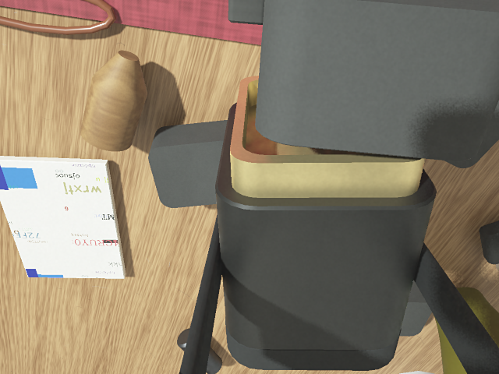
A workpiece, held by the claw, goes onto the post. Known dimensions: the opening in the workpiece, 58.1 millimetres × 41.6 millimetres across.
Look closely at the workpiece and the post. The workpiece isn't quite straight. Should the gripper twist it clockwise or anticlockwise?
anticlockwise
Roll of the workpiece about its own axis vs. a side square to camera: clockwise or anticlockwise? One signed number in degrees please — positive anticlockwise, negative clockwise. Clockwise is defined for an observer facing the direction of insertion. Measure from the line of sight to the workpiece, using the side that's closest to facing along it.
11
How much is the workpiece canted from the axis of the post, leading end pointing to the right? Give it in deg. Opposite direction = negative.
-5
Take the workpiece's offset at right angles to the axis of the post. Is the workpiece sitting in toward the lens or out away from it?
out
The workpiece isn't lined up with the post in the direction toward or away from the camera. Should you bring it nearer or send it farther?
Nearer
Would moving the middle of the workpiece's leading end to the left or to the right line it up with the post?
left
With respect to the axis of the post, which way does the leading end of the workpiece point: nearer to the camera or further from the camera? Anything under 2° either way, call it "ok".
ok
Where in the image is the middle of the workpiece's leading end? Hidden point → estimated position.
(350, 99)
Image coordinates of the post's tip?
(315, 108)
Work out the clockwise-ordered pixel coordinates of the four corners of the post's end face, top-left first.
(241, 75), (371, 74), (435, 162), (227, 163)
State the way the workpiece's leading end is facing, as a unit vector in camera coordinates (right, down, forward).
[-0.07, 0.84, 0.54]
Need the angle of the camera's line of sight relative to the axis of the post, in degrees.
69°
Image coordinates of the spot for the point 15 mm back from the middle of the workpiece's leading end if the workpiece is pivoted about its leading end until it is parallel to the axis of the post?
(357, 37)
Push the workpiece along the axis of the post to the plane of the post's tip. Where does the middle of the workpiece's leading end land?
(349, 108)
